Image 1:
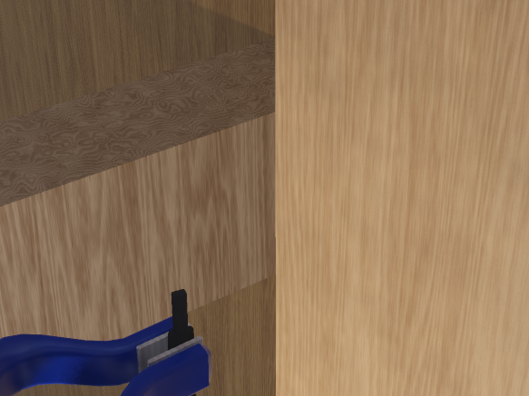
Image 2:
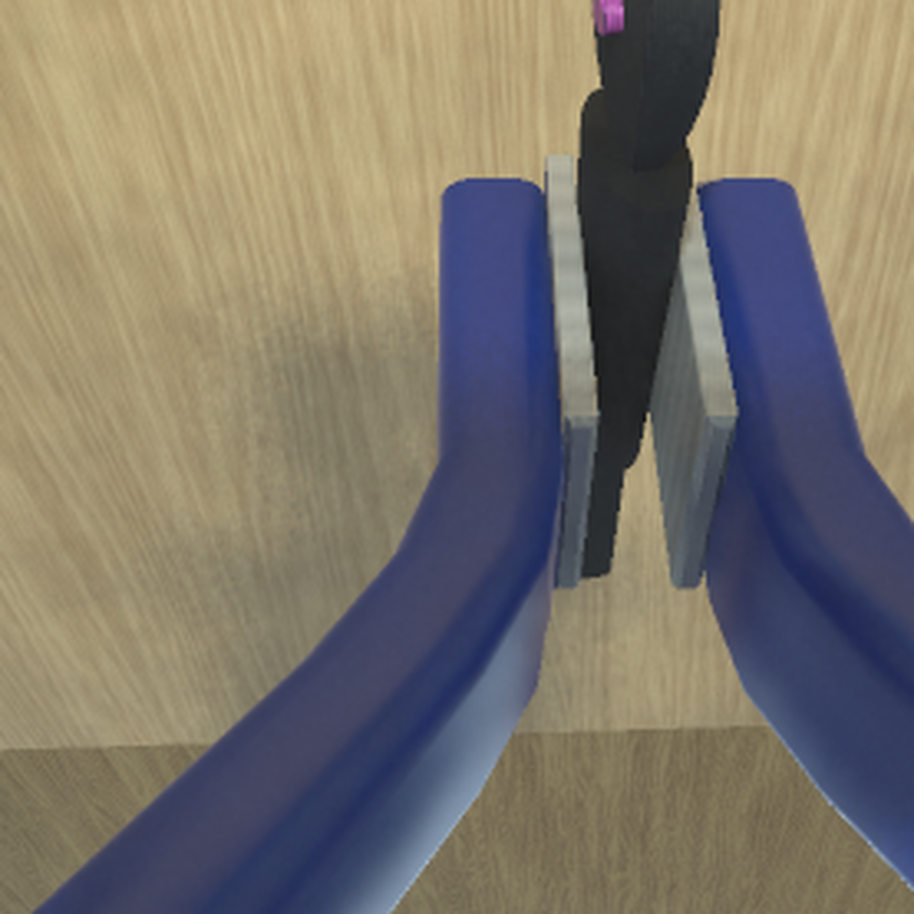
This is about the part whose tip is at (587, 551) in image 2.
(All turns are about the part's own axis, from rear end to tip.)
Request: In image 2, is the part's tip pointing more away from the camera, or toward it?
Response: Away

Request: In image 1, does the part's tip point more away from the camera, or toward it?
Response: Toward

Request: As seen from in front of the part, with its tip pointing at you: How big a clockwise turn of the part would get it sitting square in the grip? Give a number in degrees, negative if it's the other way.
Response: -12
